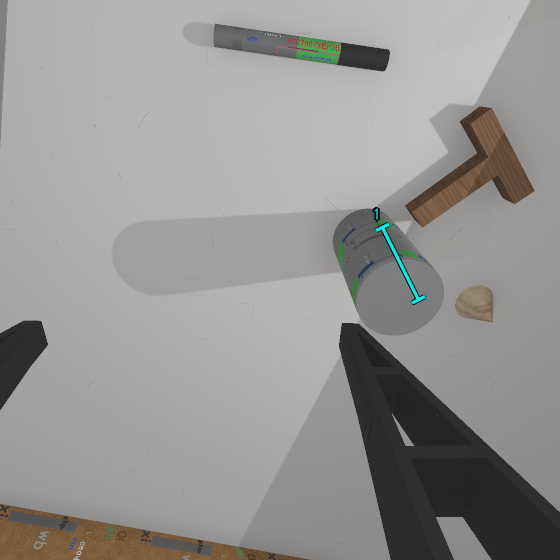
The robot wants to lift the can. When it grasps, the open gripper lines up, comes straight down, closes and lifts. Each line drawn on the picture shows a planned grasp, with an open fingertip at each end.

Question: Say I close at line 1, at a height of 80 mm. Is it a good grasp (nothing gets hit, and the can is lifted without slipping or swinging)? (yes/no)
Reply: yes
